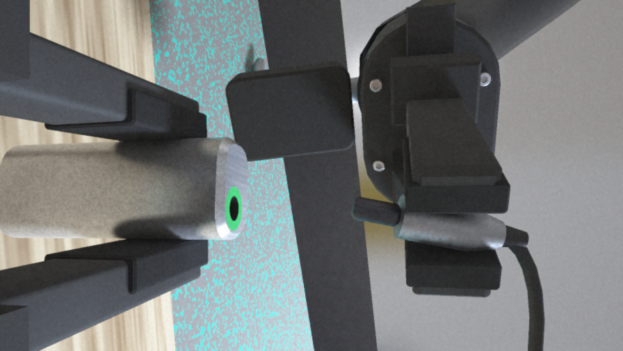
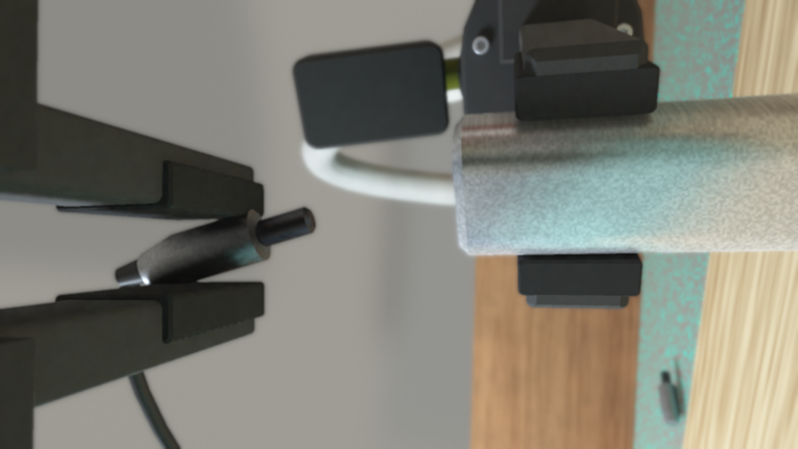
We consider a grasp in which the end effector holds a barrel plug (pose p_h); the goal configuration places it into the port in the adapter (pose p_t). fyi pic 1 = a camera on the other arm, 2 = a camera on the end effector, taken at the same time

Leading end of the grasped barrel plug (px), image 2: (312, 218)
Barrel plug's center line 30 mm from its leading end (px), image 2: (170, 261)
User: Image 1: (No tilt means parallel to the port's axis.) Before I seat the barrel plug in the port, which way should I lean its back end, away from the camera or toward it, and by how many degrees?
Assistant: Toward the camera, by 12 degrees.
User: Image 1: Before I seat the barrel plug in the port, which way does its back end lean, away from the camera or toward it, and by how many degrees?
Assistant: Away from the camera, by 12 degrees.
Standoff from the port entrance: 28.1 mm
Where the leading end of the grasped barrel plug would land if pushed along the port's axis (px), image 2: (458, 214)
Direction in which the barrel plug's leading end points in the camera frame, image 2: [0.95, -0.28, -0.10]
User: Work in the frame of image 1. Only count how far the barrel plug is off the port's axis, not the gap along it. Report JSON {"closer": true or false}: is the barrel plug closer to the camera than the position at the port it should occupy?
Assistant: {"closer": false}
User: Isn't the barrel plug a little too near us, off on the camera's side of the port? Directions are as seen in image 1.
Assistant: No
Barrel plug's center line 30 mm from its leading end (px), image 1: (478, 231)
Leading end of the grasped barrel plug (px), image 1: (353, 207)
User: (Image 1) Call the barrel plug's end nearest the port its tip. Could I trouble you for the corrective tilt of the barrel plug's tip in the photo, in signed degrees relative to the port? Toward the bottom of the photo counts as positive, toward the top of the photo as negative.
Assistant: +11°
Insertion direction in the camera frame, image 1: [-0.98, 0.02, 0.19]
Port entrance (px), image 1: (234, 208)
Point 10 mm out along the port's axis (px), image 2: (408, 208)
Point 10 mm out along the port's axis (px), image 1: (274, 208)
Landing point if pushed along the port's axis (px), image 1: (239, 207)
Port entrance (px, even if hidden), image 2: (460, 206)
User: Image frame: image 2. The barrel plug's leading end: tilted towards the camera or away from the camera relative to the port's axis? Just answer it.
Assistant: Away
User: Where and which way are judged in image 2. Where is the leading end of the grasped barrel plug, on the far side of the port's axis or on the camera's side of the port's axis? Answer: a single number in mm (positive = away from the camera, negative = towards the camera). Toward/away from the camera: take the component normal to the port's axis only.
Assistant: -3.5
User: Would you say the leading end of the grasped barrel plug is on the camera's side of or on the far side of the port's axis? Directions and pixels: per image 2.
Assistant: Camera's side
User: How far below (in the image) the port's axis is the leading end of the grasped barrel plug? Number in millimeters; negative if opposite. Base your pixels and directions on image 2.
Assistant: 1.5
